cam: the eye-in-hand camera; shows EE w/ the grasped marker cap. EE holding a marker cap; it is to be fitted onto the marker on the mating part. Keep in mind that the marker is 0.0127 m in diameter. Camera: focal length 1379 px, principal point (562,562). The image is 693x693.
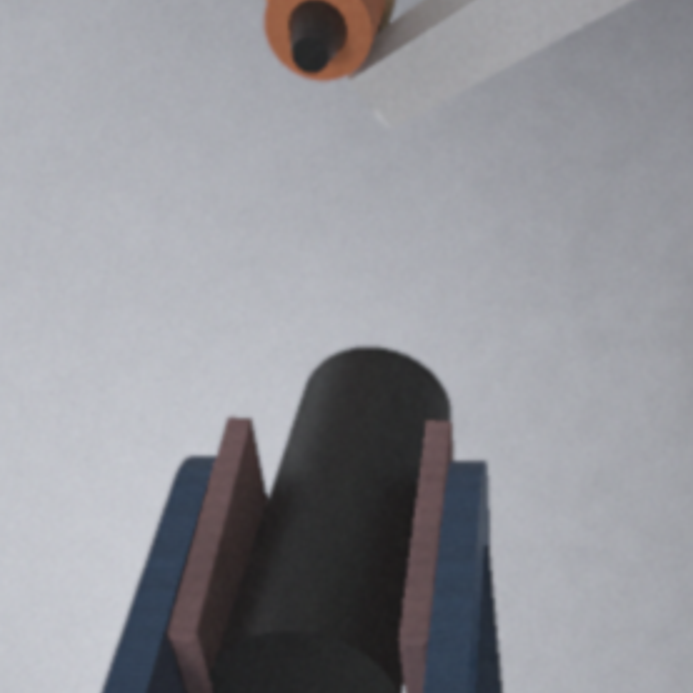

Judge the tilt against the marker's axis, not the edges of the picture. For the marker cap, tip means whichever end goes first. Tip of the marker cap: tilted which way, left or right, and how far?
3.7° to the right
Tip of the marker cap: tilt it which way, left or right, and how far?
3.7° to the left
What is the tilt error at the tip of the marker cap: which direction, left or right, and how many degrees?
Right, 3.7°
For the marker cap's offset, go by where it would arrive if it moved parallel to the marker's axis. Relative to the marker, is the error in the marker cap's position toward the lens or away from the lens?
Away from the lens
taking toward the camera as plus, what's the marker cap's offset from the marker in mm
-27 mm
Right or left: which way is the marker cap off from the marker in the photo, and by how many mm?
Right, 14 mm
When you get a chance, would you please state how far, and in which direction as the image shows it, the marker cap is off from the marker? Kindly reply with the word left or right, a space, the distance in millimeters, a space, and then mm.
right 14 mm
